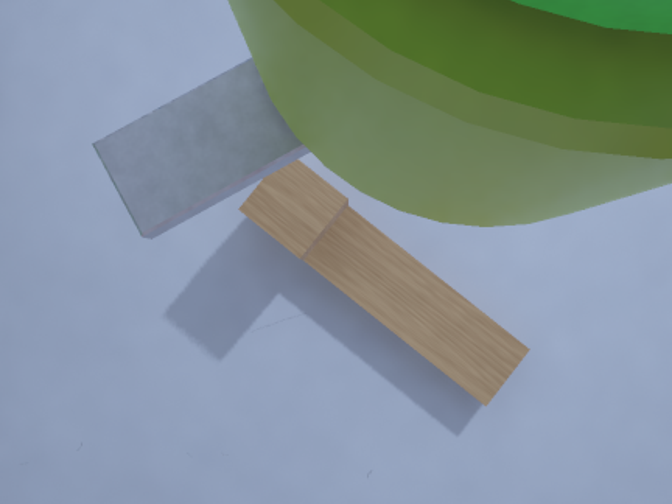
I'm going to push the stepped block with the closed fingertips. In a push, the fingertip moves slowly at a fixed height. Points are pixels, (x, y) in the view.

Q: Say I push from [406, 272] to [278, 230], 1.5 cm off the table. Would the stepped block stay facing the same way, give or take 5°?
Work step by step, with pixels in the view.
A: In the view, it goes mostly left.
The center of mass is at [357, 258].
The push's line passes through the center of mass.
Pushing left, through the center of mass, slides it with almost no turn.
Answer: Yes.
